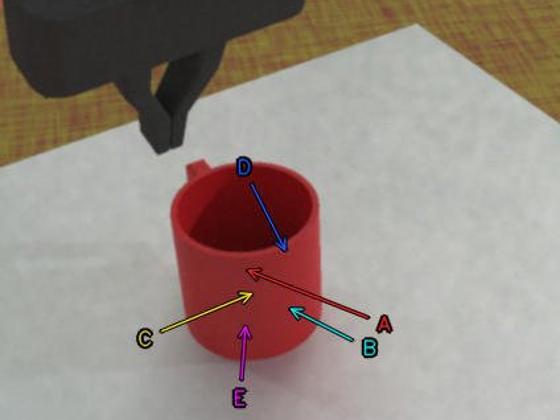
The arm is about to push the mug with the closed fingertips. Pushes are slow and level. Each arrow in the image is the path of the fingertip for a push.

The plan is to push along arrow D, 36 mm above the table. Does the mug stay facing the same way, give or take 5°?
No

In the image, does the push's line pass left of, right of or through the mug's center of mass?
Right of it

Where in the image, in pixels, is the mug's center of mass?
[245, 262]

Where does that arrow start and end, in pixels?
From [251, 183] to [285, 249]
